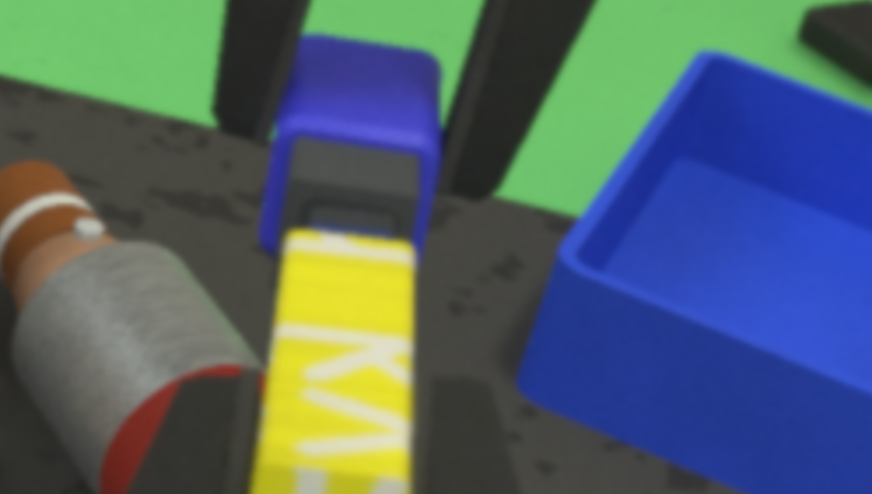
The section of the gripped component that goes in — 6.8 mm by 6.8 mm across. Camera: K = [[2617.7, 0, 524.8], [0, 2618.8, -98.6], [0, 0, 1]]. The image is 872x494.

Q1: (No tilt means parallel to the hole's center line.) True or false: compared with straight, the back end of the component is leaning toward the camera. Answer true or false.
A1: true
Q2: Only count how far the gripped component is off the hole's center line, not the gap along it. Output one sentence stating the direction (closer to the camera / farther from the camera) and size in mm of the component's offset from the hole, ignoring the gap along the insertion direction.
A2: The component is 1 mm closer to the camera.
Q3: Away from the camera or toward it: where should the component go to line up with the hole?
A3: Away from it
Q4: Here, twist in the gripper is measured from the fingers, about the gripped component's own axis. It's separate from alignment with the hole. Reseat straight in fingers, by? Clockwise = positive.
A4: -7°
